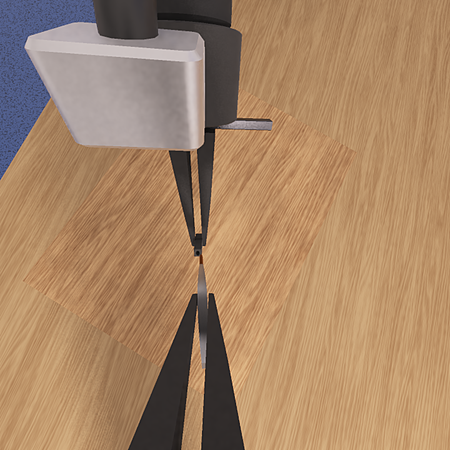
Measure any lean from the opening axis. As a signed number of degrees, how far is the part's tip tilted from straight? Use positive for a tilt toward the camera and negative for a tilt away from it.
-2°
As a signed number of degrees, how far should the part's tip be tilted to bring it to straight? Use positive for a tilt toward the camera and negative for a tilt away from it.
+2°
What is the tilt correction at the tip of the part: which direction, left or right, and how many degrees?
Right, 4°
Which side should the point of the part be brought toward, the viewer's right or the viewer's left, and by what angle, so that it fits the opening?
The viewer's right, 4°
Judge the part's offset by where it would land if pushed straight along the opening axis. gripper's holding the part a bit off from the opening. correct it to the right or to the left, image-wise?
to the left
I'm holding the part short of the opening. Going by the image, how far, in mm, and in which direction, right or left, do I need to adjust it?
3 mm, left
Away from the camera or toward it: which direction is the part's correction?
Away from the camera.
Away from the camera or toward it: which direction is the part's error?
Toward the camera.
